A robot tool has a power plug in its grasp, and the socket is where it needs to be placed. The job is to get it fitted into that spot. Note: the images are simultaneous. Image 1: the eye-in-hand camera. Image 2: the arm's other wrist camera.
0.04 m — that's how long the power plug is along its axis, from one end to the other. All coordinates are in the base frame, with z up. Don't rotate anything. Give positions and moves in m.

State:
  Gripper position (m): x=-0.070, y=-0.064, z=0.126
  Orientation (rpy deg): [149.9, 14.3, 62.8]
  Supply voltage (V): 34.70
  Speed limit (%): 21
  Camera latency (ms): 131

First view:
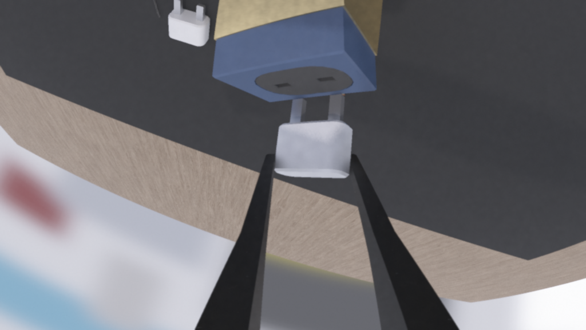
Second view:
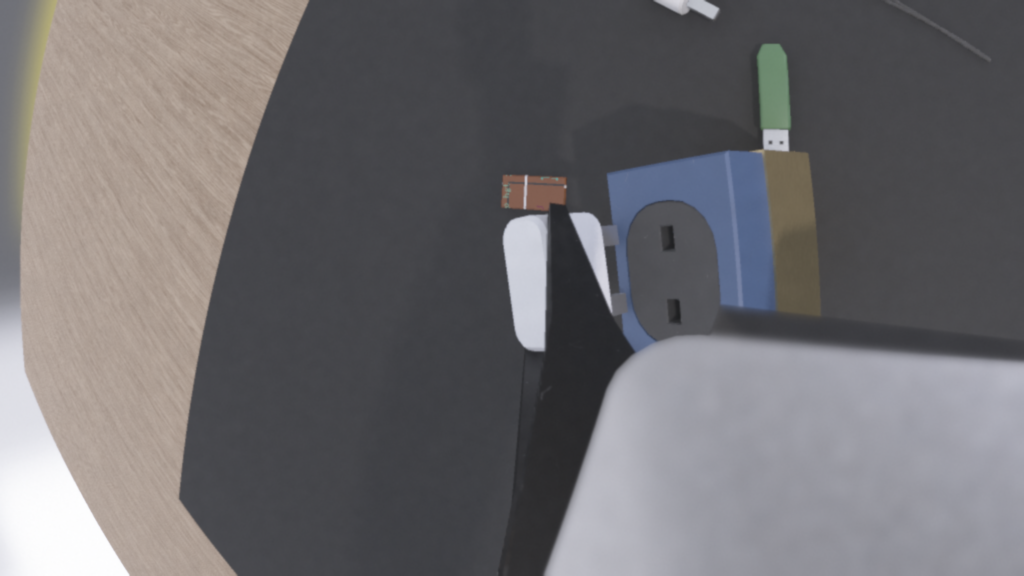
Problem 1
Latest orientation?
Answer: [149.9, 14.3, 62.8]
